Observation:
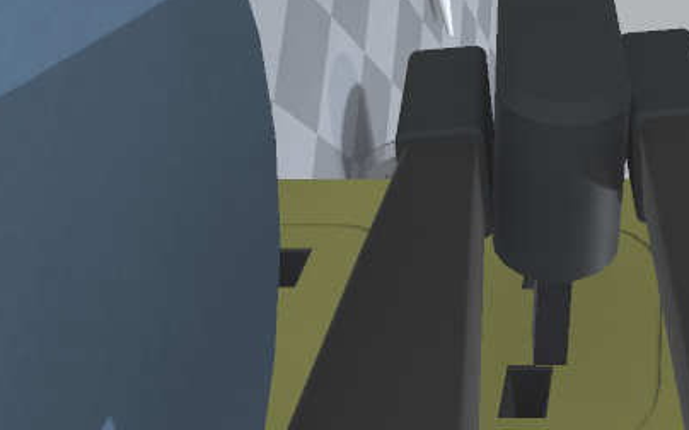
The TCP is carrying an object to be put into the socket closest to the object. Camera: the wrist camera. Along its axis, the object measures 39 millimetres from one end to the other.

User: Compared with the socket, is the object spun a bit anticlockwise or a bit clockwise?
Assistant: anticlockwise
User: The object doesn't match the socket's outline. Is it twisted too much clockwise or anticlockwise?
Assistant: anticlockwise
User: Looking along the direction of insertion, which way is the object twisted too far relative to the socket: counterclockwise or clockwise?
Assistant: counterclockwise
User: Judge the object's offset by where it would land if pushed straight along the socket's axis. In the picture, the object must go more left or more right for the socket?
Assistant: More left
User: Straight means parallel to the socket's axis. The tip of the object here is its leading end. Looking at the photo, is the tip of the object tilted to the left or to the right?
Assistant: To the left.
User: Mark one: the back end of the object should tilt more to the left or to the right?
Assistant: left
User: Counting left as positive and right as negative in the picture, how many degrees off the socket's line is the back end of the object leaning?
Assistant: -7°
